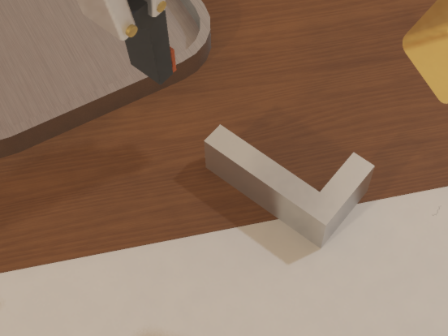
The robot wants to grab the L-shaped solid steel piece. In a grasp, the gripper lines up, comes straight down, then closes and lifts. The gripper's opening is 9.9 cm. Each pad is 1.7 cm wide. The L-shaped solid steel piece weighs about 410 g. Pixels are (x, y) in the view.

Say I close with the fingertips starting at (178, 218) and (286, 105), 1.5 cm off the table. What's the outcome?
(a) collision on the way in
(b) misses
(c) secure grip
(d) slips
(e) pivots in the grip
c
